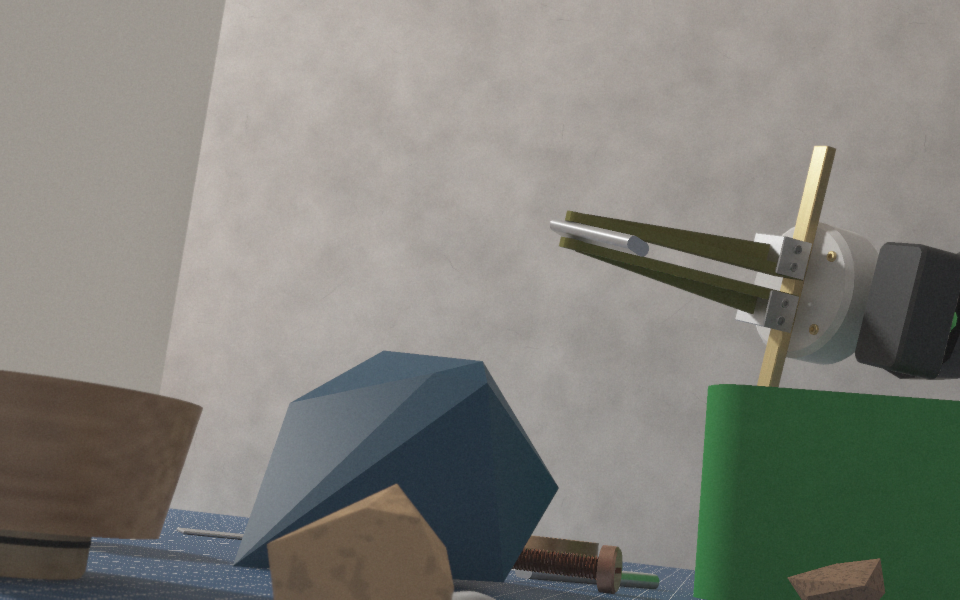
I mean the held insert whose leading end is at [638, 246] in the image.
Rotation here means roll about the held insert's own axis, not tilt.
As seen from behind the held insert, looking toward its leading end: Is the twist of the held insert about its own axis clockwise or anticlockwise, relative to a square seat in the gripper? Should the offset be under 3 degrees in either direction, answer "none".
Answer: Anticlockwise
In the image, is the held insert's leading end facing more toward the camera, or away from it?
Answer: Toward
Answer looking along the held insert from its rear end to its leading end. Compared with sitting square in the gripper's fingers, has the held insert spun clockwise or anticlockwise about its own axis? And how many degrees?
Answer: Anticlockwise, 15 degrees
